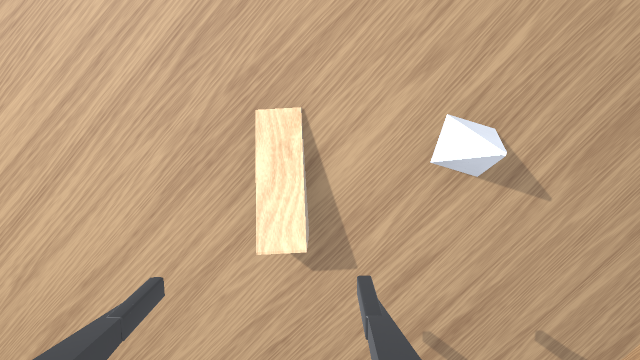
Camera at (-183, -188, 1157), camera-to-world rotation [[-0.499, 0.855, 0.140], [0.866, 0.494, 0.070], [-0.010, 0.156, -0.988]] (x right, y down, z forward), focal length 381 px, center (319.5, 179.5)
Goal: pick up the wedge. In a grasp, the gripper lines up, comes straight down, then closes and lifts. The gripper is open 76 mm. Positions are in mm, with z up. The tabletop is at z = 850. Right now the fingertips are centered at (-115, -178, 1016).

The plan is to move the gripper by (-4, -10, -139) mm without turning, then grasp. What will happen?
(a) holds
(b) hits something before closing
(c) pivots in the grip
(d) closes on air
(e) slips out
a

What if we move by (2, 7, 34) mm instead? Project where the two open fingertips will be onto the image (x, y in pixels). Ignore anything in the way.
(136, 348) and (381, 346)

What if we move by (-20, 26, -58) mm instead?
(267, 233) and (406, 232)

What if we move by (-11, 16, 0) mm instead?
(212, 281) and (405, 280)

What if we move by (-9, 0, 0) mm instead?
(175, 266) and (369, 265)
